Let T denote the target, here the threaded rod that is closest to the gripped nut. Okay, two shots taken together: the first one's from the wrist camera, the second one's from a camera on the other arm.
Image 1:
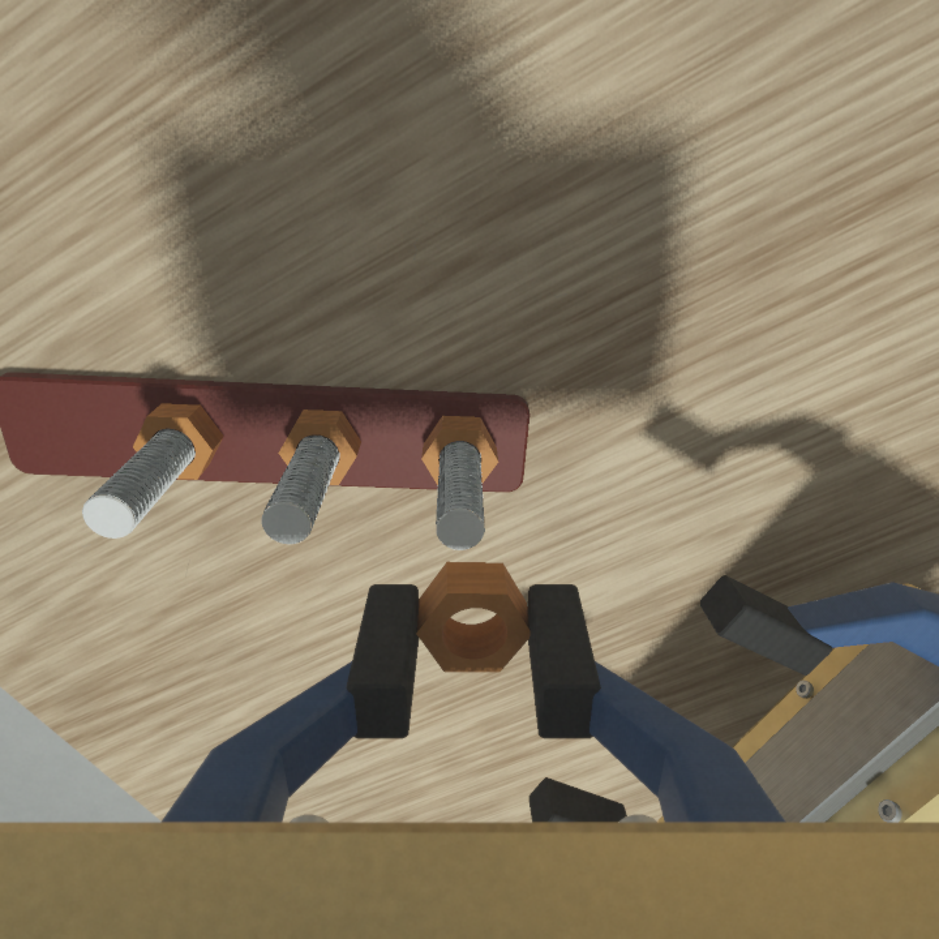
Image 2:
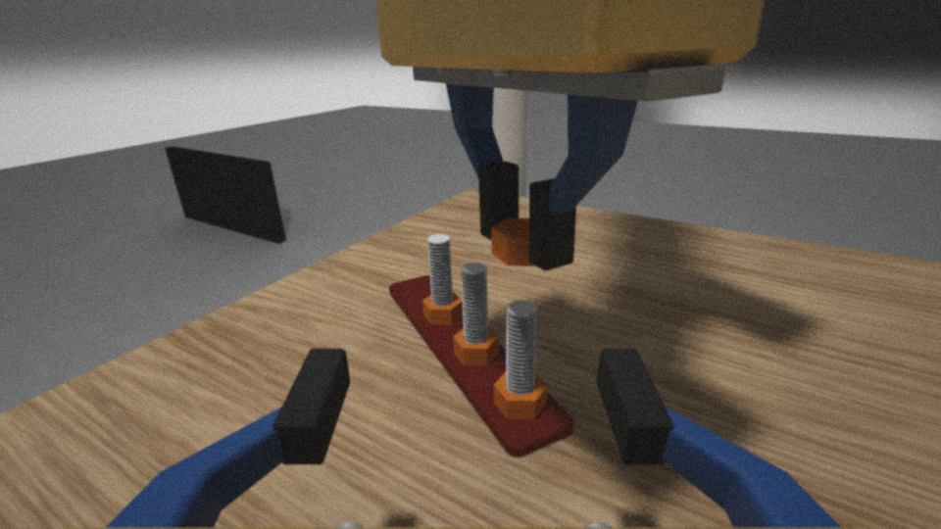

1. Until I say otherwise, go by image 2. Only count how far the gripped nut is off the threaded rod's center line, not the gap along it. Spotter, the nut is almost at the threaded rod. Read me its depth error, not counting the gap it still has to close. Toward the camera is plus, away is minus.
+3.0 mm

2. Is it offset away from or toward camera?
Toward

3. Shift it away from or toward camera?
Away
